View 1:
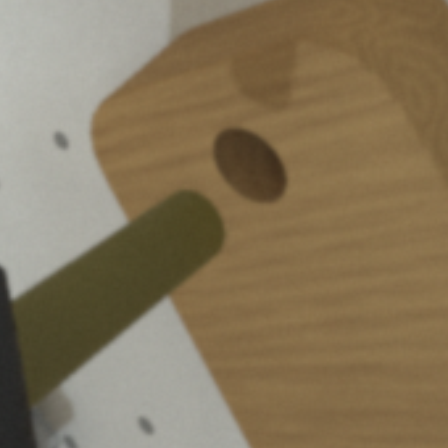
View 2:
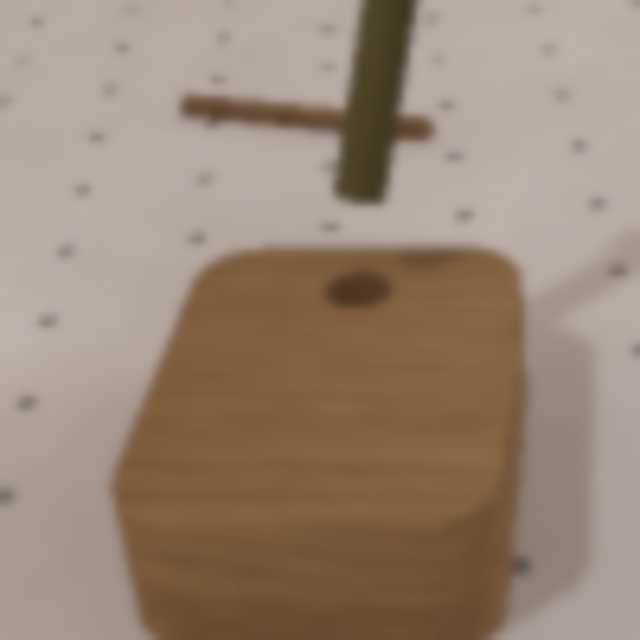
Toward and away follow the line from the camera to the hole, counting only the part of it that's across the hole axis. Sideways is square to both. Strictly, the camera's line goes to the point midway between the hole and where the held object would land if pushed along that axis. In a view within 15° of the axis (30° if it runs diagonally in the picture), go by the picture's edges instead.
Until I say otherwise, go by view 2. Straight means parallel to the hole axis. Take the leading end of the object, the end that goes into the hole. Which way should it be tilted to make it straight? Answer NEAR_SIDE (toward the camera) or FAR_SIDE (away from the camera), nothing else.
FAR_SIDE
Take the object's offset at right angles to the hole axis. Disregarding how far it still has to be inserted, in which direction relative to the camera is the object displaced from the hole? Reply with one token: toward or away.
away
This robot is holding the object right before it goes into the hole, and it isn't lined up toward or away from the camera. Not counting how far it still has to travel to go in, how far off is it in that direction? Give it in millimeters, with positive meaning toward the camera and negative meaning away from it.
-1 mm
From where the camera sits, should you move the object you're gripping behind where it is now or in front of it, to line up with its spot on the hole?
In front
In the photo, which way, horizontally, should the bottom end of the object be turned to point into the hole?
Right
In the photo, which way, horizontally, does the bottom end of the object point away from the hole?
Left
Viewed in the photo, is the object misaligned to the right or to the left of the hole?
Right
